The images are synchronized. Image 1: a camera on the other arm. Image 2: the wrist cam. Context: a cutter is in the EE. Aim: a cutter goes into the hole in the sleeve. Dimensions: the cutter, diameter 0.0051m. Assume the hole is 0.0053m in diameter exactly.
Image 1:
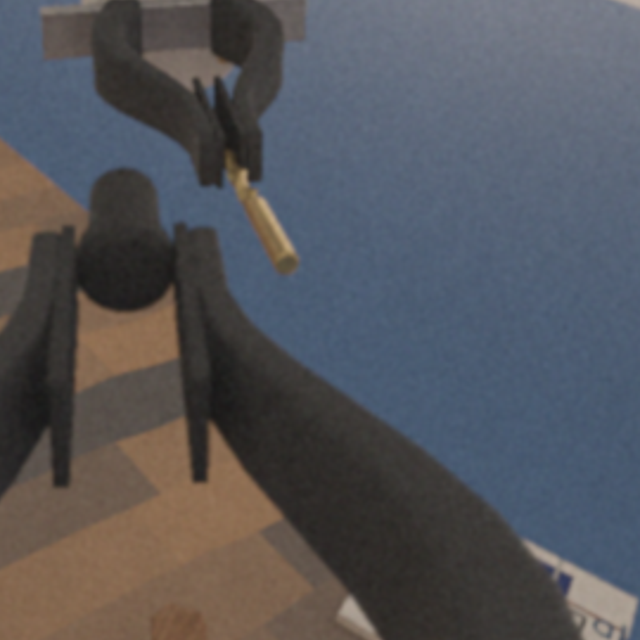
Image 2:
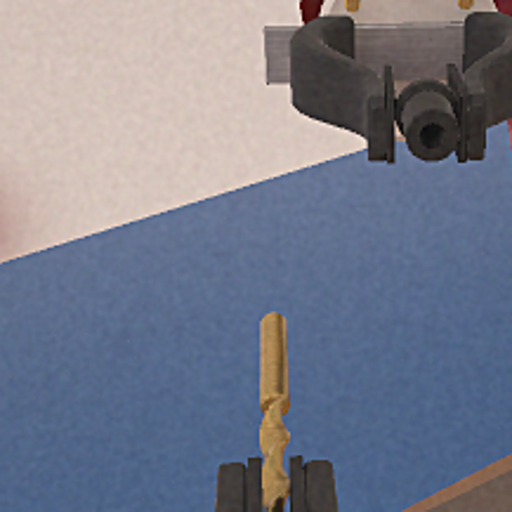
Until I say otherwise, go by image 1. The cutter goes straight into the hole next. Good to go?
No. Tilt the cutter's tail end 5° to the right and 3° nearer to the camera, pivoting on its leading end. Shift the cutter 26 mm to the left and 34 mm nearer to the camera. Then push it straight in.
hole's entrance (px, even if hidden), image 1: (123, 197)
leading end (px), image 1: (287, 264)
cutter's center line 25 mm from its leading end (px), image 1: (259, 214)
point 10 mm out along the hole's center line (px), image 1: (123, 171)
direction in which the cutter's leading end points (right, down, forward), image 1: [0.11, 0.30, -0.95]
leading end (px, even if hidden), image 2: (273, 323)
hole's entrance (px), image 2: (432, 136)
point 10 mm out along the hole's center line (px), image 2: (435, 149)
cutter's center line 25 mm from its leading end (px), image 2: (274, 392)
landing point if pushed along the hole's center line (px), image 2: (283, 270)
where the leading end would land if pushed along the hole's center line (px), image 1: (313, 345)

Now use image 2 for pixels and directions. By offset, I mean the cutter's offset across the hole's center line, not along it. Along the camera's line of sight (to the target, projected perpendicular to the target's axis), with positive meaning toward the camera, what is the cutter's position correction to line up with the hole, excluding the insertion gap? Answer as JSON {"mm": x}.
{"mm": 30}

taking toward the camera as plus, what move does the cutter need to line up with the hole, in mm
+30 mm
